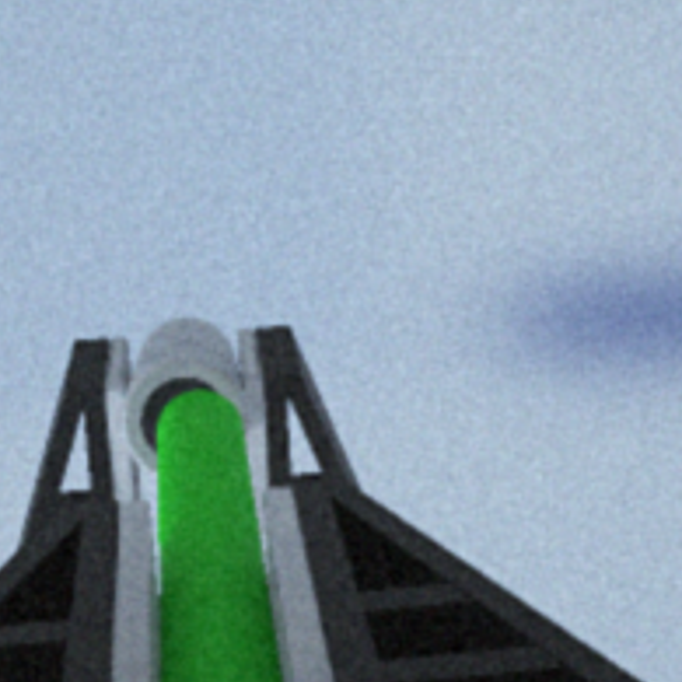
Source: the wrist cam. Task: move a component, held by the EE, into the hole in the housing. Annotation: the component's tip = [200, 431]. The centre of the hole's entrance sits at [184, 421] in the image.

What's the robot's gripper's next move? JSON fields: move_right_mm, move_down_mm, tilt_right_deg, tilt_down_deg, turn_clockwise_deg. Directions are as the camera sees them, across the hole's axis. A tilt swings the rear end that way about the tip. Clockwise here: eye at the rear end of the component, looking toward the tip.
{"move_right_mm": -1.2, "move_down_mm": -0.1, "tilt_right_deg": -1, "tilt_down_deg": -12, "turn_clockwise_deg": 0}
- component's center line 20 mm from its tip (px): [209, 542]
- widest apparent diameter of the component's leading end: 86 px
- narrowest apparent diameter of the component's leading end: 80 px
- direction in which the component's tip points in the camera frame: [-0.08, -0.23, 0.97]
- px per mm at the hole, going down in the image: 12.7
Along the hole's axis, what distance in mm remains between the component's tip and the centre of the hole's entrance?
Hard to tell from nearly end-on: about 0 to 9 mm. A side view would help.
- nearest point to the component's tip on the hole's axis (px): [184, 430]
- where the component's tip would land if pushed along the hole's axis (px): [200, 421]
